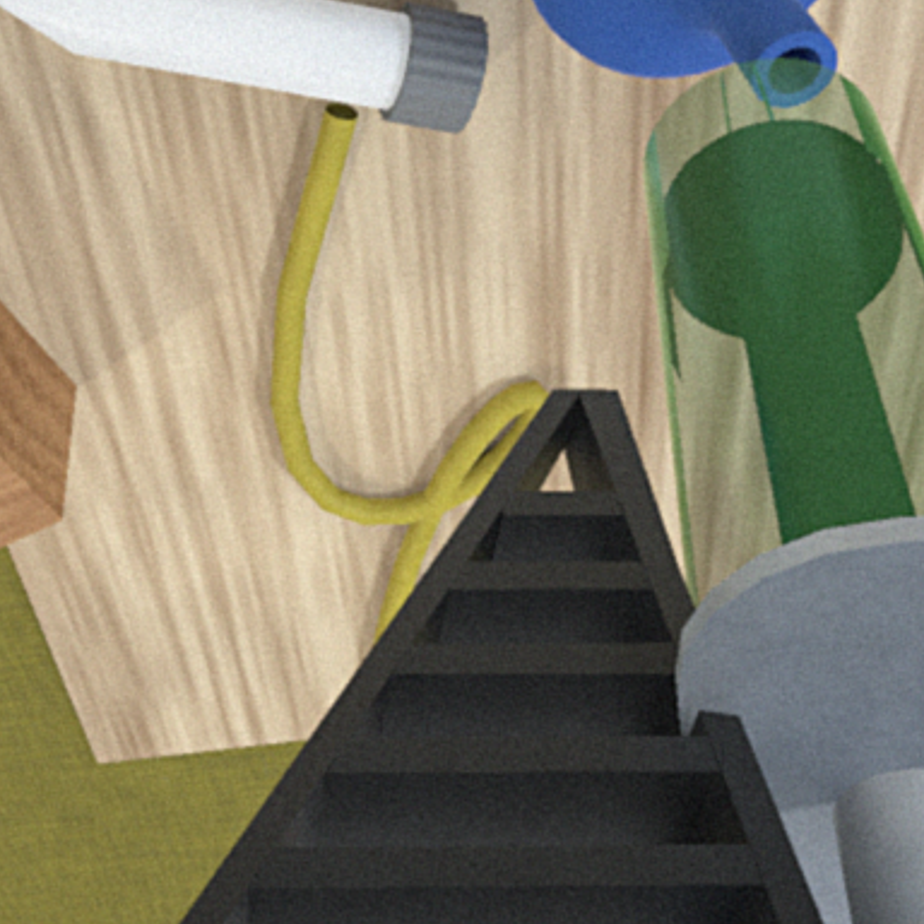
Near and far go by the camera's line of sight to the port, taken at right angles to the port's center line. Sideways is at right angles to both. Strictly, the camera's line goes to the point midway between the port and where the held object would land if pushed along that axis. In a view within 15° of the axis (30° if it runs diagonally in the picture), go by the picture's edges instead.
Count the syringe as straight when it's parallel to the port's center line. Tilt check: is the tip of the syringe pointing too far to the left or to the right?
right
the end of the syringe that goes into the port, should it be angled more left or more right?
left
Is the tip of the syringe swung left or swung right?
It's swung right.
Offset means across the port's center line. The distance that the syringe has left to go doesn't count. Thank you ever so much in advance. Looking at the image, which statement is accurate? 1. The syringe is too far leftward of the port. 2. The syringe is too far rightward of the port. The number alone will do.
1
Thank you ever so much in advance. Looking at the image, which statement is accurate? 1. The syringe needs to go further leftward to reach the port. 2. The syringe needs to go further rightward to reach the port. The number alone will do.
2
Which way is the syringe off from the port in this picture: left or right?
left
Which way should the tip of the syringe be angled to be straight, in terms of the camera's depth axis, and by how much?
Toward the camera, 9°
